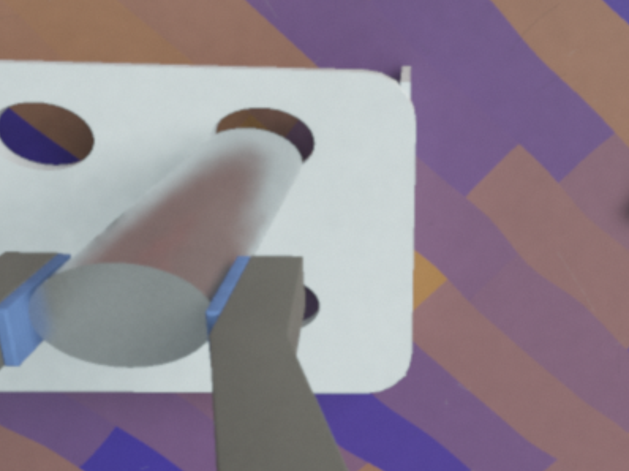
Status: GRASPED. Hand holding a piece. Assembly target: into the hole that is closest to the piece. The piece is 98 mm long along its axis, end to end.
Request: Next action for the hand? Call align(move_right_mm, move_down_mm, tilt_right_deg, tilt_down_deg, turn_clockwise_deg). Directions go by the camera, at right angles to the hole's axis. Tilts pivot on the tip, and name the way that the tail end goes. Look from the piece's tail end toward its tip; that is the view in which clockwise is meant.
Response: align(0.0, -0.8, 0, 0, 0)
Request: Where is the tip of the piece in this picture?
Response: (249, 161)
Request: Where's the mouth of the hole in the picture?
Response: (263, 141)
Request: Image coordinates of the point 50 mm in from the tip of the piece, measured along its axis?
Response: (202, 219)
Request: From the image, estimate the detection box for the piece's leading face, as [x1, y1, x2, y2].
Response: [196, 128, 301, 193]
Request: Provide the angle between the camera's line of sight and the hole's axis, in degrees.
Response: 18.1°
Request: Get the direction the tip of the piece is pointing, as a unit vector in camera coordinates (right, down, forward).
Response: [-0.04, -0.36, 0.93]
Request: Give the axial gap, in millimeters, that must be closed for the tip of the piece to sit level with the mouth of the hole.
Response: 21 mm
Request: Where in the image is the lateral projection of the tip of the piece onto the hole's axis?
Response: (249, 158)
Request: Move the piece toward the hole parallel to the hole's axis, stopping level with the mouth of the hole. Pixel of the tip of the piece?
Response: (263, 144)
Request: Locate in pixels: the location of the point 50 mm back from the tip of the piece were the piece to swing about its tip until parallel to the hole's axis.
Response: (202, 219)
